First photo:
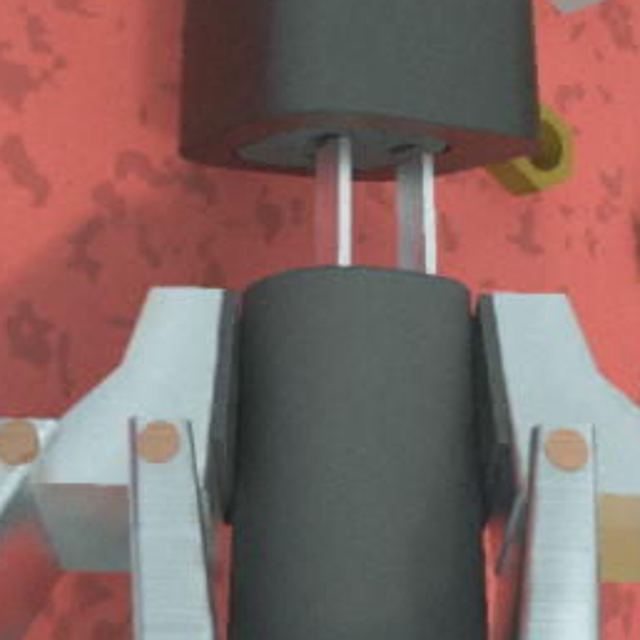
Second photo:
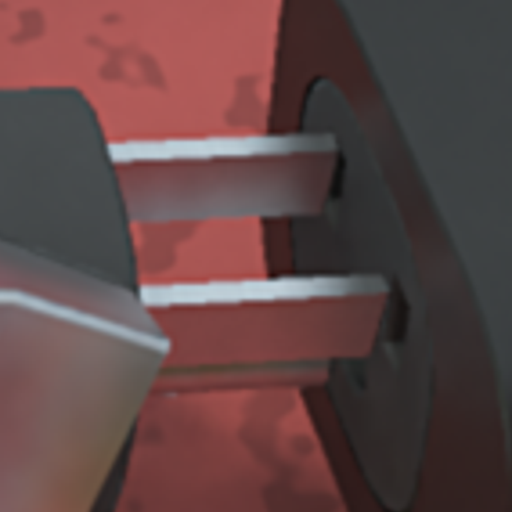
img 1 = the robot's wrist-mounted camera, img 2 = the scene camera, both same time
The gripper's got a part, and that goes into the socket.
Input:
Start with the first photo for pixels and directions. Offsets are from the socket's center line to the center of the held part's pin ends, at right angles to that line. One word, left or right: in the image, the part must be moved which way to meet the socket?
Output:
left
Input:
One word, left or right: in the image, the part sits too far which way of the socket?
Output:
right
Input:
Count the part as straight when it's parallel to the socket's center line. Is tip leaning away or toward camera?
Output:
away
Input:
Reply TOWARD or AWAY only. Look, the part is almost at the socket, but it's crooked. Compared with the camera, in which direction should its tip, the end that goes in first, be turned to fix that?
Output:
TOWARD
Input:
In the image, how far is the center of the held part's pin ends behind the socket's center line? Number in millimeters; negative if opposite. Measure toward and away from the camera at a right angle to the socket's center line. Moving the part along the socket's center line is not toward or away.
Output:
-1.4
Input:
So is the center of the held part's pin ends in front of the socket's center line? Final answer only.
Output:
Yes
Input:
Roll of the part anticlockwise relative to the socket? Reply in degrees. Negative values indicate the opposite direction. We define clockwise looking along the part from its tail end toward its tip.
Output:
3
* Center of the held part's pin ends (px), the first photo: [354, 161]
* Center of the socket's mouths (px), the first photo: [339, 151]
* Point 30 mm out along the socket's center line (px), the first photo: [341, 376]
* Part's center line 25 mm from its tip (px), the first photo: [355, 347]
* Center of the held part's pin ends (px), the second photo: [341, 294]
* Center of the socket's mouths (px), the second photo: [357, 298]
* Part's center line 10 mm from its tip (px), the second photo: [198, 301]
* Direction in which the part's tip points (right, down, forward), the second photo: [0.99, -0.03, 0.15]
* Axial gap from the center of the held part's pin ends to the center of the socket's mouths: 1.7 mm
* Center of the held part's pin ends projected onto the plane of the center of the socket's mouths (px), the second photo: [365, 289]
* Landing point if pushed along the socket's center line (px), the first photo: [354, 149]
